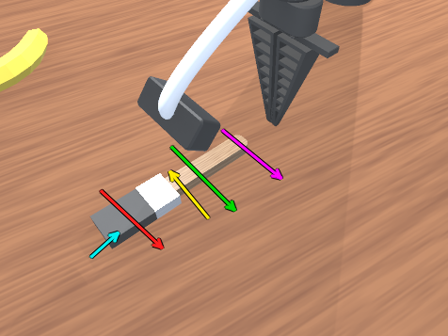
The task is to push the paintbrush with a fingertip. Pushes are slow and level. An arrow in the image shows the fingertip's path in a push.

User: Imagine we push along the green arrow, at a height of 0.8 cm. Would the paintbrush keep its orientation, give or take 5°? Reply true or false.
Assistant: false
